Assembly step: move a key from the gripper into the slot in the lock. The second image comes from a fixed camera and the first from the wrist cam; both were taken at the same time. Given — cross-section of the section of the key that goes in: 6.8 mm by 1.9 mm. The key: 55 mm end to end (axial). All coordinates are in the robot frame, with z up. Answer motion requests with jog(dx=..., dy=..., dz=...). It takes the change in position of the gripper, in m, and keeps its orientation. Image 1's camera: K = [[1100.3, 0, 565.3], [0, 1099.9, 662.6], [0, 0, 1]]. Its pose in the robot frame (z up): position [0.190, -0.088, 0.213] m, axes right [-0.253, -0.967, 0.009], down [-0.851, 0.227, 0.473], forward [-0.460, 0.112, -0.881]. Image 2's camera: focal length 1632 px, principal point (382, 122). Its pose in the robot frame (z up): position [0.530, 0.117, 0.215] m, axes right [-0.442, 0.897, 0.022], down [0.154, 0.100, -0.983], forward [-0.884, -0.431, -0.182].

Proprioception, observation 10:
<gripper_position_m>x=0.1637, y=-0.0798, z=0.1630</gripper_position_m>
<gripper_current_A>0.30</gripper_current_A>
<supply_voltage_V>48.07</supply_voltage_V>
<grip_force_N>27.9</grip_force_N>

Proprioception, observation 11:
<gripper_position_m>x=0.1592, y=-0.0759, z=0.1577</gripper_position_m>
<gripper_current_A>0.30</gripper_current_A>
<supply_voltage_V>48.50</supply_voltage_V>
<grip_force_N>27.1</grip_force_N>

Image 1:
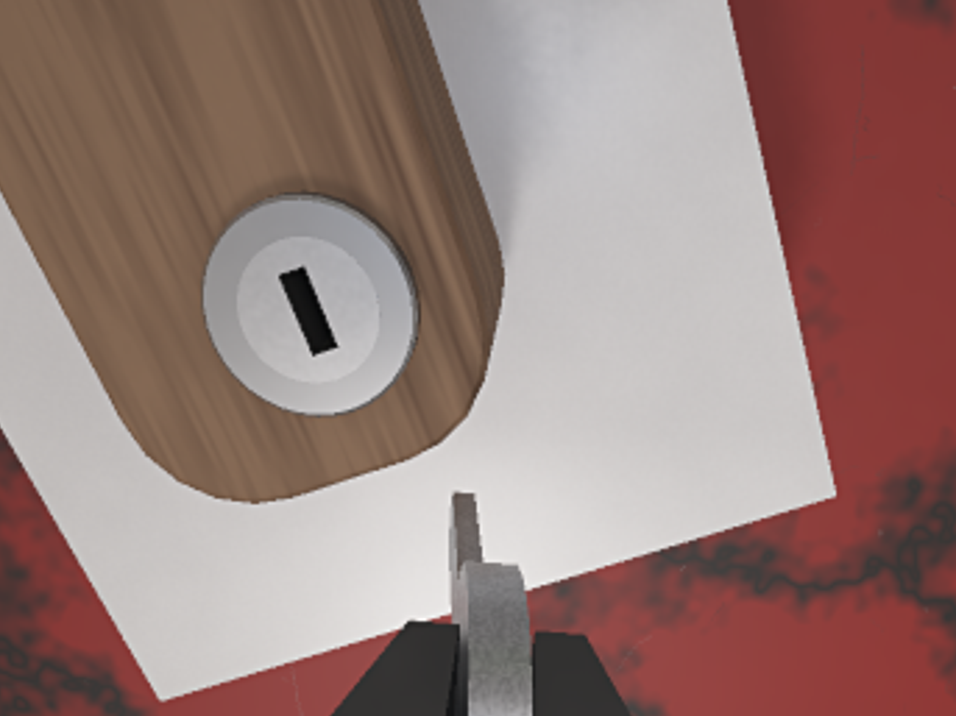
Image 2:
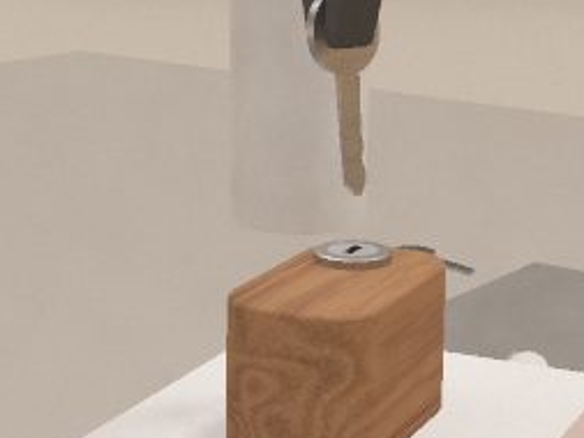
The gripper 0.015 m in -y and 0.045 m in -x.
jog(dx=-0.0450, dy=-0.0150, dz=0.0000)

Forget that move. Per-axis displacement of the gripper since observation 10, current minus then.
x=-0.0045, y=0.0039, z=-0.0053
